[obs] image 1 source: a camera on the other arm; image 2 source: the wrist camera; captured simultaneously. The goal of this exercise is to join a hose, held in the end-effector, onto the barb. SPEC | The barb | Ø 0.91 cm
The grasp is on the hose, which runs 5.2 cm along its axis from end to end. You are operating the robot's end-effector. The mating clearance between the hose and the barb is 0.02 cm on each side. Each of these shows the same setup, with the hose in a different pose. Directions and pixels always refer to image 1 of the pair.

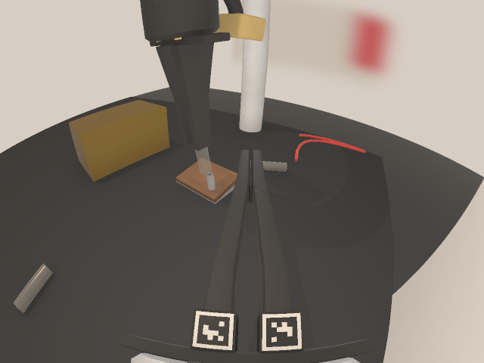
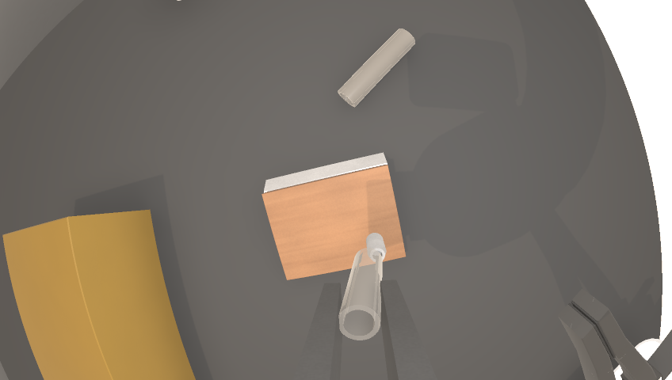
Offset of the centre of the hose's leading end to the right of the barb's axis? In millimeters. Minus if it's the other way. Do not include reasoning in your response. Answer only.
-3.4
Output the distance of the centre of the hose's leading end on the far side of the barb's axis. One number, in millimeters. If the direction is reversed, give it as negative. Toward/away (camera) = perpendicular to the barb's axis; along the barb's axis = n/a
3.1
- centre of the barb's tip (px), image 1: [209, 174]
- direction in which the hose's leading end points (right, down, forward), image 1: [0.08, 0.79, 0.61]

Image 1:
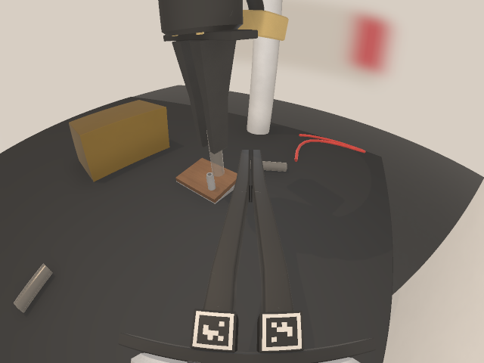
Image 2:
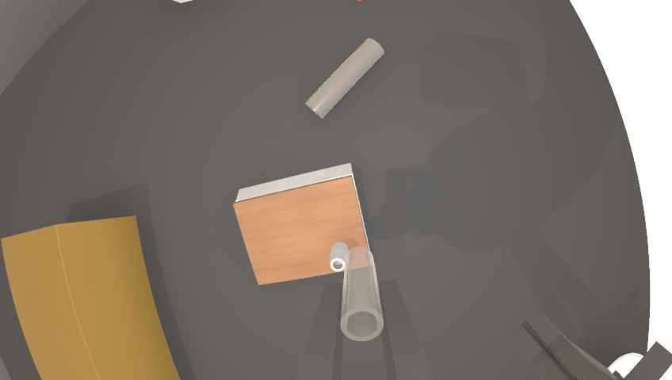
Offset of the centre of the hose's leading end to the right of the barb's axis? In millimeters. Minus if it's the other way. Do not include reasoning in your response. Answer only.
9.6
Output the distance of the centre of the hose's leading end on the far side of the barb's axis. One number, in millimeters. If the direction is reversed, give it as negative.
-6.1
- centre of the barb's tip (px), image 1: [209, 174]
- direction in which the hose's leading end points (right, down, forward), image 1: [0.02, 0.73, 0.68]
